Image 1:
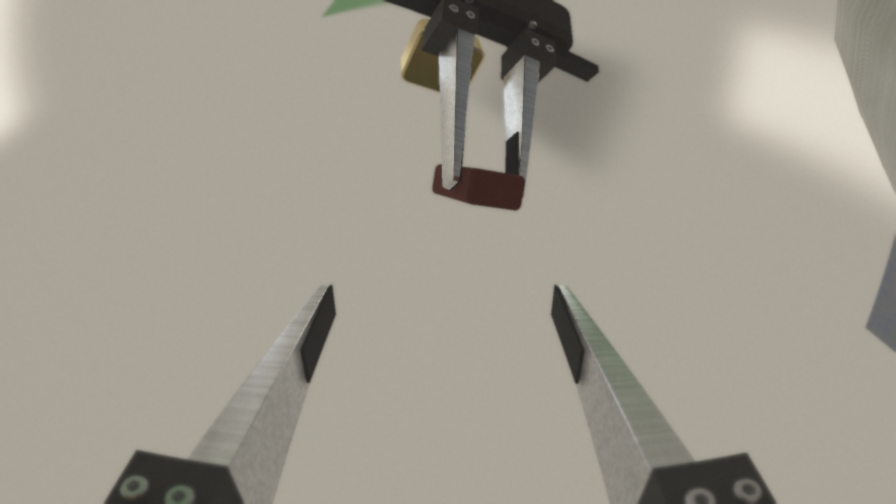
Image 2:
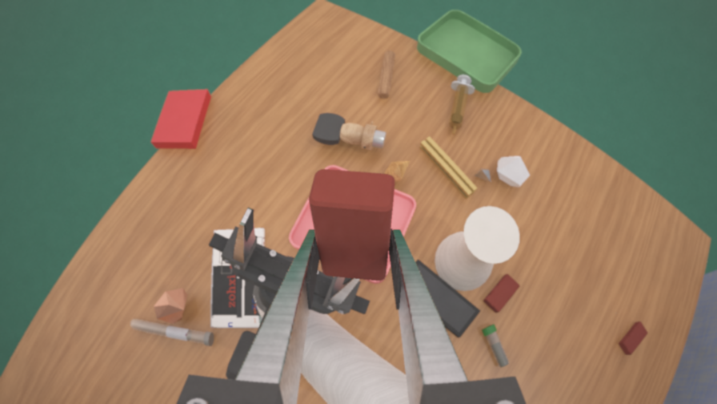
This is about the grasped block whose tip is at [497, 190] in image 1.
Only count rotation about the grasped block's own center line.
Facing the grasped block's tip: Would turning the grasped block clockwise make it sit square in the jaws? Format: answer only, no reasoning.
yes
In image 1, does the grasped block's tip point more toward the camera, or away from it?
toward
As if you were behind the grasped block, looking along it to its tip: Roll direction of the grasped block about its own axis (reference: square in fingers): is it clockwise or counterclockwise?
clockwise
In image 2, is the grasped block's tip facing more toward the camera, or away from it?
away
